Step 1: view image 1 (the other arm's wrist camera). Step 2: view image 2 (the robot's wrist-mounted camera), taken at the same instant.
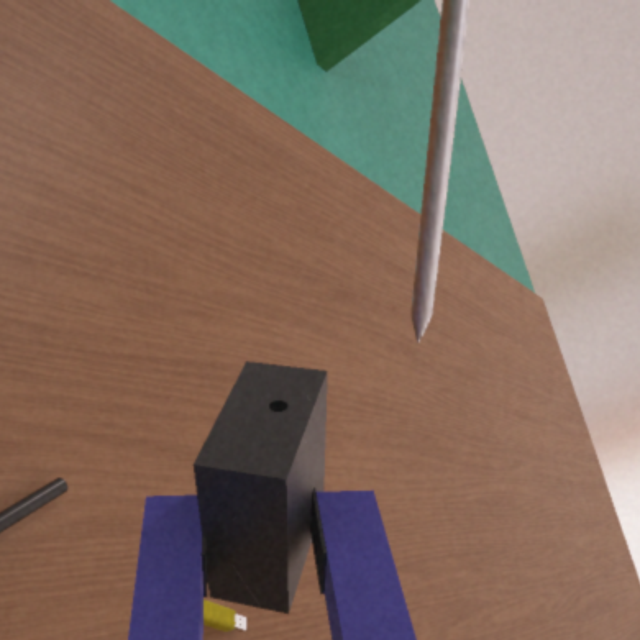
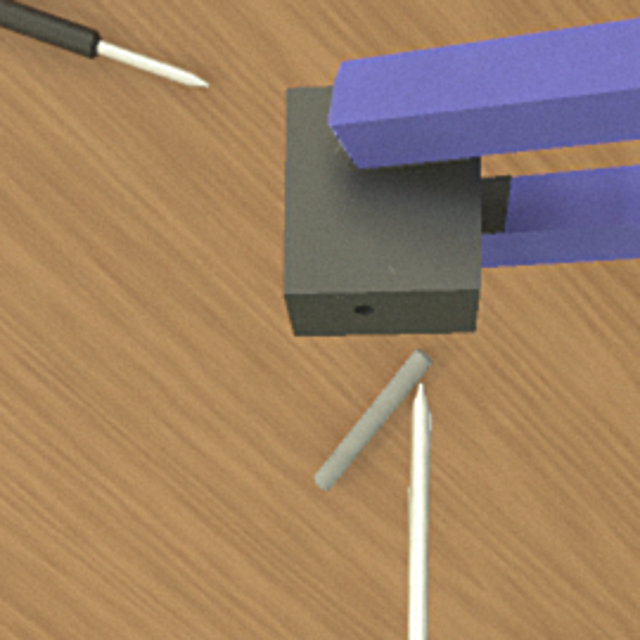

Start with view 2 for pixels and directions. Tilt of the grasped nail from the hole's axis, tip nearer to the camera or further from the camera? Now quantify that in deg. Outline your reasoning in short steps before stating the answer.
If it were straight, the grasped nail would be seen about 68° from end-on
It's seen about 69° from end-on
Its back end leans 69 - 68 = 1° further from the camera, so its tip points nearer to the camera
Answer: nearer, 1 degree

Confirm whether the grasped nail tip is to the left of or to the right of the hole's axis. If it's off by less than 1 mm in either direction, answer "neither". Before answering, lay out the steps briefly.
Tip at [421, 384], hole at [364, 309]
Gap along the axis ≈ 20.6 mm
Pushed straight in, it lands at [421, 233]
Its miss has a component of 56.8 px to the right
Scale that way ≈ 7.02 px/mm
Offset = 56.8 / 7.02 = 8.1 mm
Answer: right

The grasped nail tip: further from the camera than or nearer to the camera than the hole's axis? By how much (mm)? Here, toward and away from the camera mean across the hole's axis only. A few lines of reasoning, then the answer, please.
View 2: tip at [421, 384], hole at [364, 309]
View 1: tip at [418, 341], hole at [278, 406]
Let g be the gap along the axis, d the offset away from view 2's camera, and s the offset to the right in view 2
s ≈ 8.1 mm
In view 2 it looks 9.1 mm out along the axis: 0.9 g + 0.43 d - 0.01 s = 9.1
In view 1 it looks 18.7 mm across the axis (right is positive): -0.96 d - 0.3 s = 18.7
Solving: g = 20.7 mm, d = -22.0 mm
Answer: nearer, 22.0 mm
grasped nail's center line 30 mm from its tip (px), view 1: [445, 97]
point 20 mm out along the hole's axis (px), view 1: [275, 298]
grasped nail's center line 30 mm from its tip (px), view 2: [418, 611]
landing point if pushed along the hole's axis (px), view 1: [404, 458]
